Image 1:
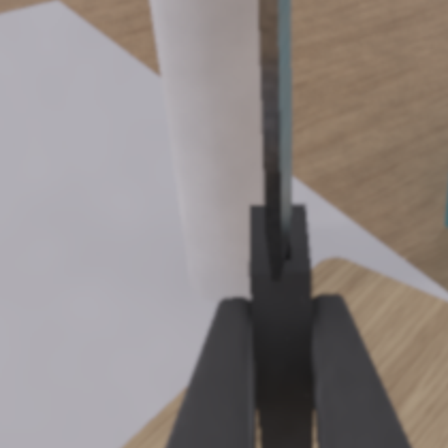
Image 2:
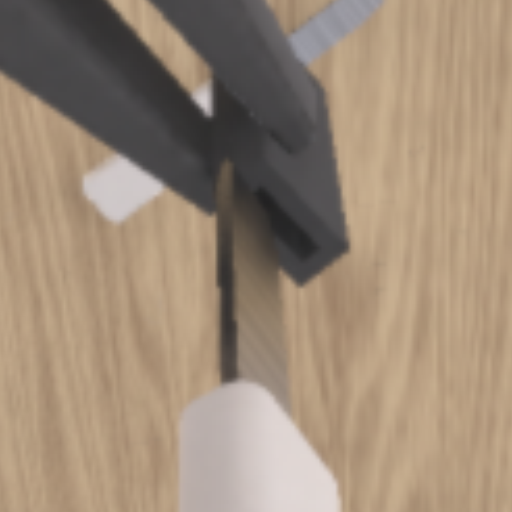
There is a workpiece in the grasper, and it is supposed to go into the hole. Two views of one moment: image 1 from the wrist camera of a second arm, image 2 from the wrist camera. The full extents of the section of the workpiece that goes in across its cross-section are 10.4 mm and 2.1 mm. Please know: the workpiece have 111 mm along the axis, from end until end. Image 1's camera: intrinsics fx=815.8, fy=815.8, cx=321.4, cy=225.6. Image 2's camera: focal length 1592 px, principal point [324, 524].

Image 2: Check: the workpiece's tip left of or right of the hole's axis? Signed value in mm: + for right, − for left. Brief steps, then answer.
Tip at [245, 188], hole at [282, 224]
Gap along the axis ≈ 0.6 mm
Pushed straight in, it lands at [245, 186]
Its miss has a component of 34.3 px left
Scale that way ≈ 8.23 px/mm
Offset = 34.3 / 8.23 = 4.2 mm
So: -4.2
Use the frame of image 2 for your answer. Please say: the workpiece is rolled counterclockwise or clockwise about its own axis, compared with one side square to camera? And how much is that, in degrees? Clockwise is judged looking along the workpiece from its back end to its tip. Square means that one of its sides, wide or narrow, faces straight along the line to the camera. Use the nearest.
counterclockwise, 29°
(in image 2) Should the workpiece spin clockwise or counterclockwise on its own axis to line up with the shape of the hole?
counterclockwise
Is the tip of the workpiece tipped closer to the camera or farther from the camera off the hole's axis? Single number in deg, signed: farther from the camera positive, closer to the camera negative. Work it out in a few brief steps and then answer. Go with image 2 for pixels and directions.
If it were straight, the workpiece would be seen about 26° from end-on
It's seen about 28° from end-on
Its back end leans 28 - 26 = 2° farther from the camera, so its tip points closer to the camera
So: -2
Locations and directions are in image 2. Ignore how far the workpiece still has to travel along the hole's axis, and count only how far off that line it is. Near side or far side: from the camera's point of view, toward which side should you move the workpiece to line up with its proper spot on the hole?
Far side
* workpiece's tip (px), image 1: [280, 262]
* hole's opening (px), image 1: [279, 236]
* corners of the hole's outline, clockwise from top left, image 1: [268, 214], [288, 213], [291, 260], [268, 261]
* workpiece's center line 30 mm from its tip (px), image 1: [276, 43]
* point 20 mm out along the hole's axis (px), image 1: [274, 105]
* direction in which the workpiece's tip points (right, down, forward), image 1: [-0.01, 0.84, 0.55]
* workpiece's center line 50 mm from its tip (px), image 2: [258, 435]
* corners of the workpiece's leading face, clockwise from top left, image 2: [222, 163], [229, 158], [267, 213], [260, 217]
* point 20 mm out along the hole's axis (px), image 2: [289, 308]
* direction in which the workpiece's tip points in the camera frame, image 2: [-0.06, -0.64, 0.77]
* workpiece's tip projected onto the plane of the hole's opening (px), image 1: [280, 266]
